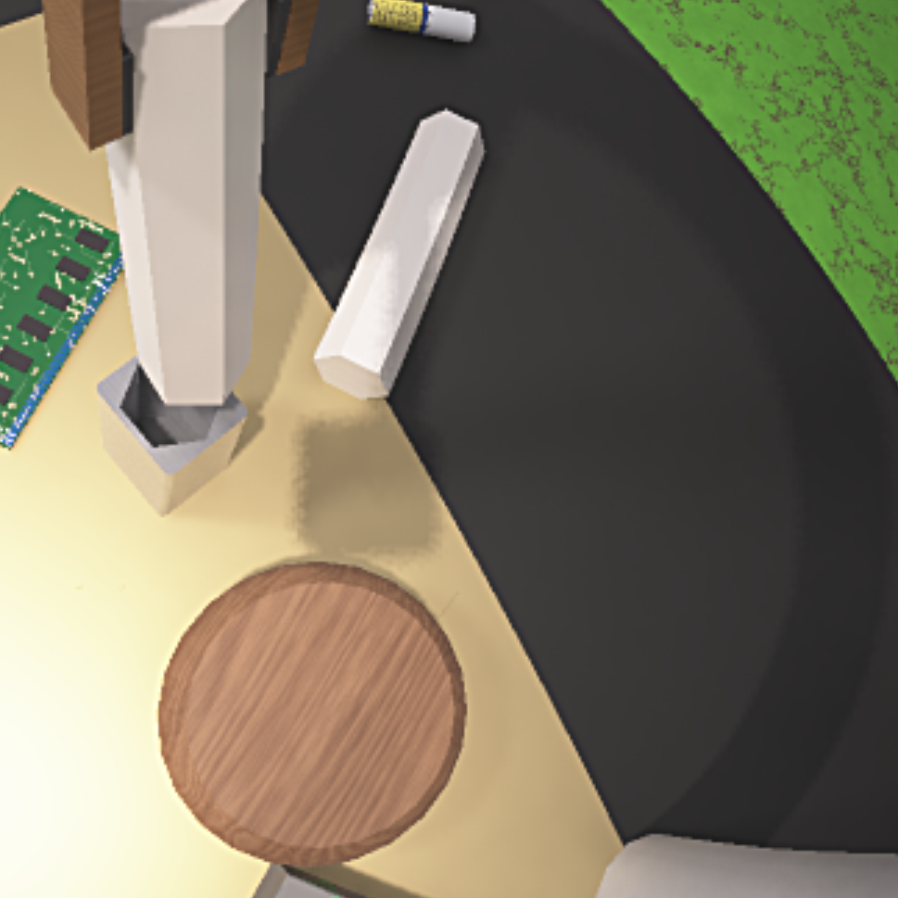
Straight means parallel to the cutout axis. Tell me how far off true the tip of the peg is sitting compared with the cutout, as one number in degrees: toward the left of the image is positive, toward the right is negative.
-6.2°
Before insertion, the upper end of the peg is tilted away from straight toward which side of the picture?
Left
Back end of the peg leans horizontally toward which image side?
Left
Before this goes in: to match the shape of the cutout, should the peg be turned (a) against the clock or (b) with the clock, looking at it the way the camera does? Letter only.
a
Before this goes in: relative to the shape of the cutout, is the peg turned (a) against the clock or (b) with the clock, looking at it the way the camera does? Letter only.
b
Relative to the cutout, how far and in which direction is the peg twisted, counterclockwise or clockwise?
It's twisted 10.4° clockwise.
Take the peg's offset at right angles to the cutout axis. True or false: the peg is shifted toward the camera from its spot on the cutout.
False
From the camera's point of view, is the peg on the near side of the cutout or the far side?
The far side.
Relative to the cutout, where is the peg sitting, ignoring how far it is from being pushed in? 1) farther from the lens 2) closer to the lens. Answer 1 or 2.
1
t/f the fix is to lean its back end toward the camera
true
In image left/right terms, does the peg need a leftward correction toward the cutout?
Yes
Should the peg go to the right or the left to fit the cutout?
It should go to the left.
